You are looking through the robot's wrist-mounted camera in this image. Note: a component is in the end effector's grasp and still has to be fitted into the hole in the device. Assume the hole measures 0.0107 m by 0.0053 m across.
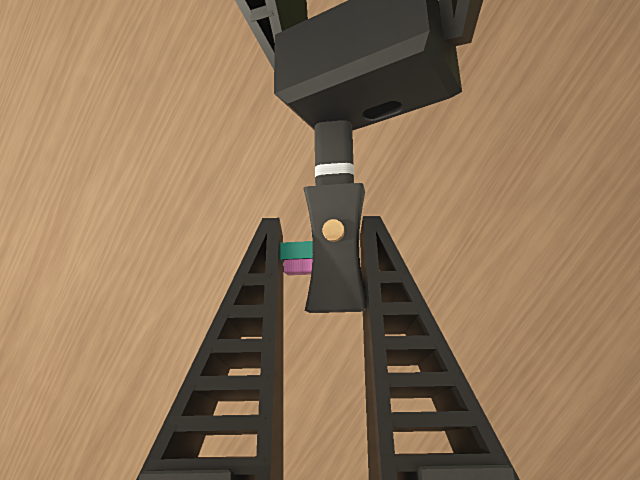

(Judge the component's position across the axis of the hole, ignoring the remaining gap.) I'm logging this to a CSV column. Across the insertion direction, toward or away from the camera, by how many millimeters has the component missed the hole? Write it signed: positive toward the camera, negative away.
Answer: -4.1
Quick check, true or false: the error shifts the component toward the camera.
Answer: False
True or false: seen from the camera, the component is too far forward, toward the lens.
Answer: False
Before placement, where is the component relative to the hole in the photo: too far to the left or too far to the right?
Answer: It's too far to the left.
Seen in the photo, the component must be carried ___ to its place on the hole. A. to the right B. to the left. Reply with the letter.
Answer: A
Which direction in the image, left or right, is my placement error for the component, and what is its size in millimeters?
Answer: Left, 13.4 mm
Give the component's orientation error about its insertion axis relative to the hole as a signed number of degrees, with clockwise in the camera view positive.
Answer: 21°
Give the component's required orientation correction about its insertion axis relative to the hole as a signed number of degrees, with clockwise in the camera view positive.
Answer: -21°
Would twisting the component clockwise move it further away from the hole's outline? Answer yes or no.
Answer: Yes
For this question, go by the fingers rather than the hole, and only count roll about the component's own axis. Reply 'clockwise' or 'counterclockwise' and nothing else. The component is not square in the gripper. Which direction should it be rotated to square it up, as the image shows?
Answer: clockwise
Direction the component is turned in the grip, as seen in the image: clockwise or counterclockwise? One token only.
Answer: counterclockwise
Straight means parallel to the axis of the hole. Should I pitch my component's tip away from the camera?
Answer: Yes.
